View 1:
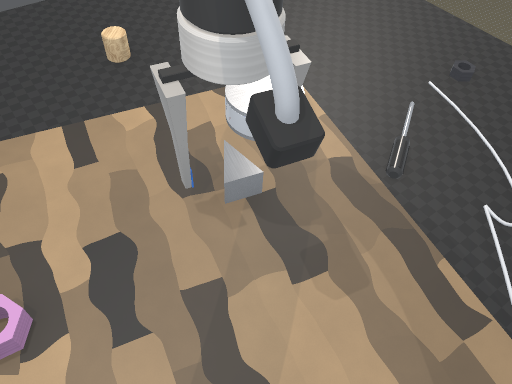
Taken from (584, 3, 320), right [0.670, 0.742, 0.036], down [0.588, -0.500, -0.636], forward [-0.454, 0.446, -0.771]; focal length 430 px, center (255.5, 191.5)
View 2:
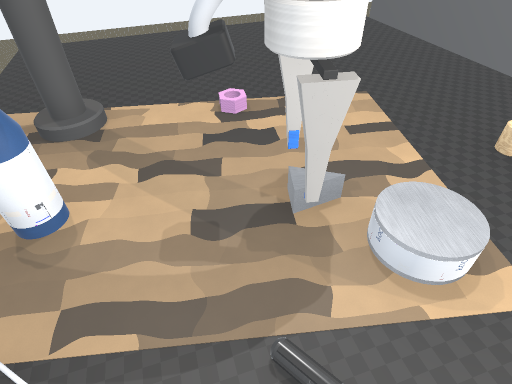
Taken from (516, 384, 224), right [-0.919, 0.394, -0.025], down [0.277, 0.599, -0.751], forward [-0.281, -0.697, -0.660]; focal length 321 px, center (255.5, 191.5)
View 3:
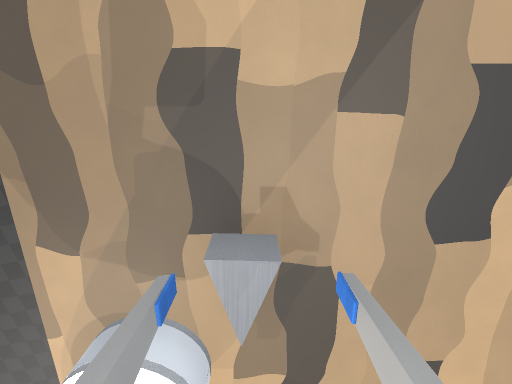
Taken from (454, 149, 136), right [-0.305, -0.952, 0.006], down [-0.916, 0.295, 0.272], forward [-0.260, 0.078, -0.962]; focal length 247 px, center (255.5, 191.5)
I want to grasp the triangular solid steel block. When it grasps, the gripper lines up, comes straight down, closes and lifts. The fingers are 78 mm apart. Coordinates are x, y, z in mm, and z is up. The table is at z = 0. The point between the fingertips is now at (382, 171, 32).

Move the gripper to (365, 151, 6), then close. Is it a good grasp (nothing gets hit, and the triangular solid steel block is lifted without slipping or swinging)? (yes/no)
no
